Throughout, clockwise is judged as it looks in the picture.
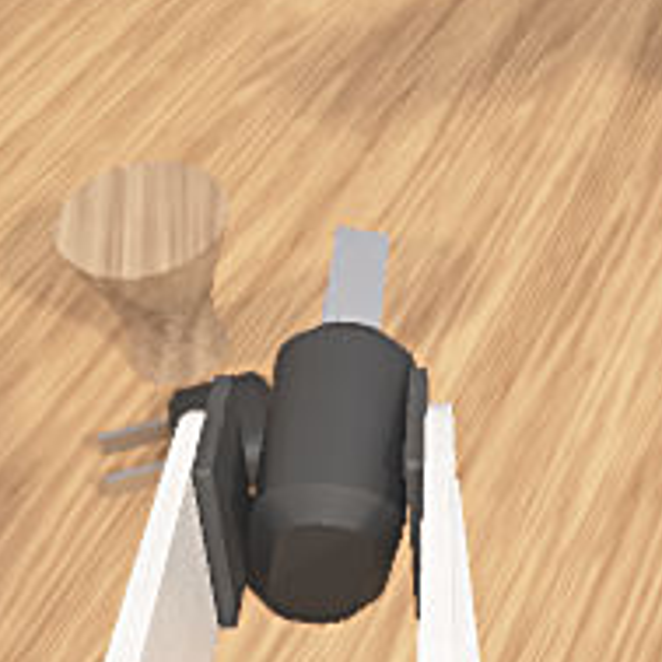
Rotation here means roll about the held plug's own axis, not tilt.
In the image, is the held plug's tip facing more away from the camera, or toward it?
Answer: Away
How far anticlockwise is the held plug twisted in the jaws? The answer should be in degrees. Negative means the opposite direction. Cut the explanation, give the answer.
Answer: -12
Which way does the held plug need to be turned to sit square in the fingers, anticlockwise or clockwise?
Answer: Anticlockwise
